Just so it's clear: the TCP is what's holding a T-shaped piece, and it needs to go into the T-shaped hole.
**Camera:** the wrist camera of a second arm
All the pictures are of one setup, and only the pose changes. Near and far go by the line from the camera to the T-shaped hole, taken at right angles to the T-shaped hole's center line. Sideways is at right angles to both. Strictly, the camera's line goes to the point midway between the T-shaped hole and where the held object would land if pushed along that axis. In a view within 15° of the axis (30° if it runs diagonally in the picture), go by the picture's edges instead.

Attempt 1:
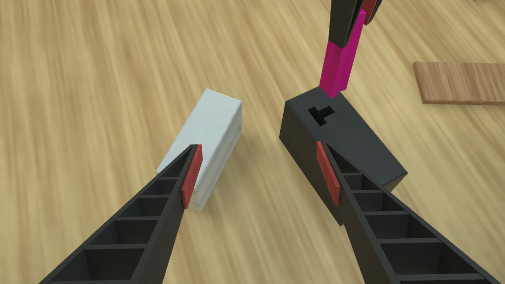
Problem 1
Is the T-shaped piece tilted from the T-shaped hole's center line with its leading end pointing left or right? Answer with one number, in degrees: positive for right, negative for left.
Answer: 5

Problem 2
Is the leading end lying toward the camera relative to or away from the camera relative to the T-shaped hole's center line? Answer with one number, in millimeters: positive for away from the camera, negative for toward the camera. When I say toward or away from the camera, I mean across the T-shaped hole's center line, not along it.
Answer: 1.6
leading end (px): (334, 90)
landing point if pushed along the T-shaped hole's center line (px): (326, 111)
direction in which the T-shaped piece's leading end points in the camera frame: [-0.04, 0.72, 0.70]

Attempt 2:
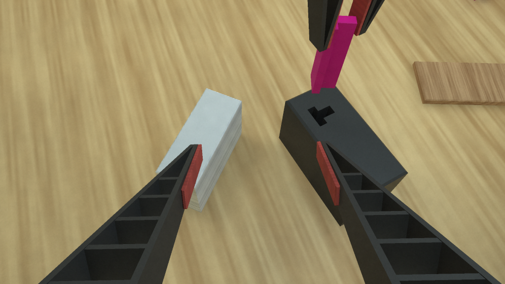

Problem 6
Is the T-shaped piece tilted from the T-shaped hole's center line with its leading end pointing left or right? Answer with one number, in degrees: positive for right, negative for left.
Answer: 0

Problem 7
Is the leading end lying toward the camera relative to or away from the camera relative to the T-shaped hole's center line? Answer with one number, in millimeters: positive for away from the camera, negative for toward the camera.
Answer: -2.1
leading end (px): (322, 84)
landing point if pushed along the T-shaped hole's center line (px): (313, 114)
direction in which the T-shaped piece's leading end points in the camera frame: [-0.03, 0.49, 0.87]
